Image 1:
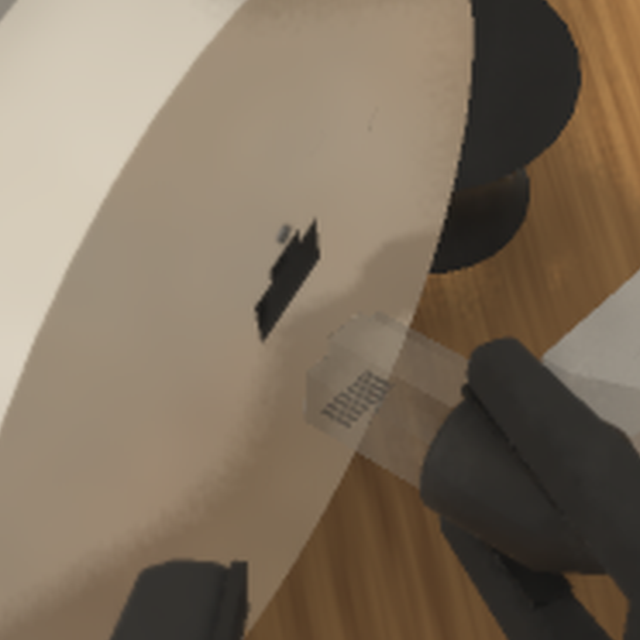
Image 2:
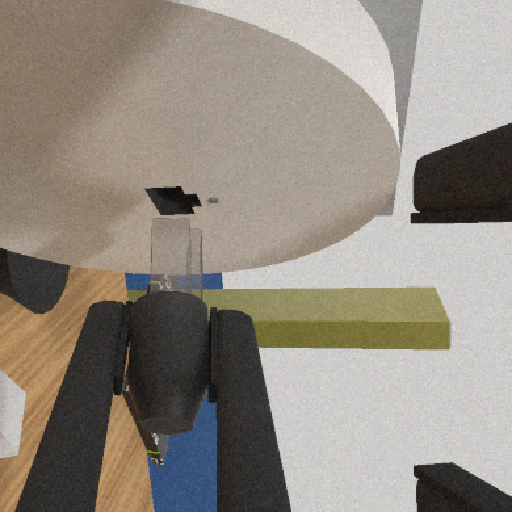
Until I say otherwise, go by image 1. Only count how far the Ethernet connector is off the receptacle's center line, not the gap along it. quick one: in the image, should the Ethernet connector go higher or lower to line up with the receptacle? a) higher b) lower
a

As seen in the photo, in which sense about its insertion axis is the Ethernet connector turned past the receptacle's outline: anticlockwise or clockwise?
clockwise

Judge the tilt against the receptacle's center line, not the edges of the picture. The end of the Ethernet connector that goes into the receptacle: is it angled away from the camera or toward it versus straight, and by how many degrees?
Away from the camera, 9°

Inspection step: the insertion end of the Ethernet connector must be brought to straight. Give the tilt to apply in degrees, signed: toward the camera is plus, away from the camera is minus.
9°

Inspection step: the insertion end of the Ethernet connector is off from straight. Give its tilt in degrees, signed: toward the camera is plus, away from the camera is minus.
-9°

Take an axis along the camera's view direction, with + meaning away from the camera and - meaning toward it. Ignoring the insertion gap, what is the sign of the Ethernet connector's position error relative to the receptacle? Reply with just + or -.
-

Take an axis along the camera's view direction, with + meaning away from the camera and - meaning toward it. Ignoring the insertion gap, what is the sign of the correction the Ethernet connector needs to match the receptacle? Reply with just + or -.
+

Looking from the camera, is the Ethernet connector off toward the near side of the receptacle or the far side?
Near side

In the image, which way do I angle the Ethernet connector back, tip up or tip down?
Tip down

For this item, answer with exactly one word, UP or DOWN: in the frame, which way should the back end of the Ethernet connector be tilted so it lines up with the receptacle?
UP
